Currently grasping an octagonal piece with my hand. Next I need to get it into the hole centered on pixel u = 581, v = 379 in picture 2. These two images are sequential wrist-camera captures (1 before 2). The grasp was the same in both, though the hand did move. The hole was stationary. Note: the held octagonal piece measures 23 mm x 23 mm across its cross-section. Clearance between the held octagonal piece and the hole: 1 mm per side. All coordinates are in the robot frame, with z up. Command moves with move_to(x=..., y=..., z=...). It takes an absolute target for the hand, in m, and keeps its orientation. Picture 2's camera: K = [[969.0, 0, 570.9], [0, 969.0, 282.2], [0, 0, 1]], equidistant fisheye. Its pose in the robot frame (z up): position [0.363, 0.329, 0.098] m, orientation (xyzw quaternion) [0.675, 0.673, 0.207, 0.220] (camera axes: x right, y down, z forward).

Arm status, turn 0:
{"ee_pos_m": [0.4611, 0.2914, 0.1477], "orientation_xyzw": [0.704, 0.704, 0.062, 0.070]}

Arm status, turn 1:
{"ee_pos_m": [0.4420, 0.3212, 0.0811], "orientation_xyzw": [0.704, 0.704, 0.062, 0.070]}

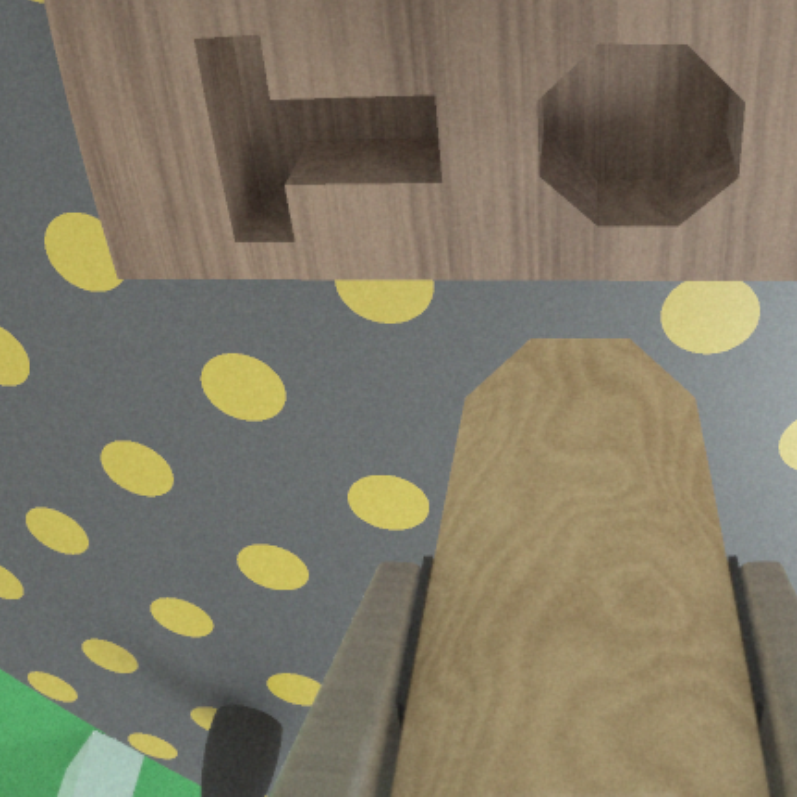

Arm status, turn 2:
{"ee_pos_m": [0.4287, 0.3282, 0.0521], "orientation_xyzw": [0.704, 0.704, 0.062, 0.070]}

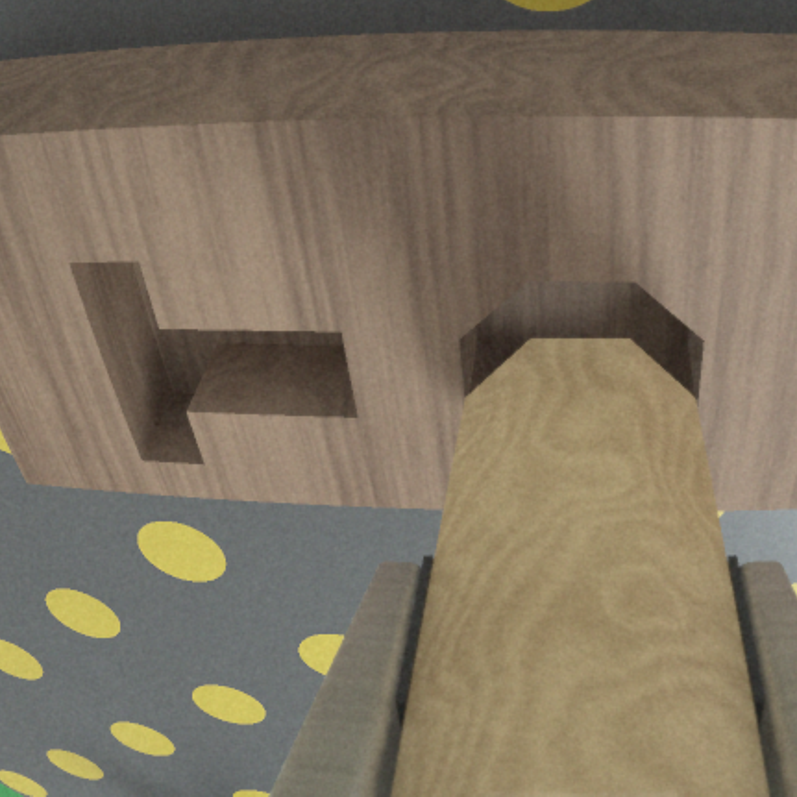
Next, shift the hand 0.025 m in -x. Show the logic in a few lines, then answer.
Now at [0.4287, 0.3282, 0.0521]
Move by [-0.0250, 0.0000, 0.0000]
x: 0.4287 - 0.0250 = 0.4037
y: 0.3282 + 0.0000 = 0.3282
z: 0.0521 + 0.0000 = 0.0521
Answer: move_to(x=0.4037, y=0.3282, z=0.0521)
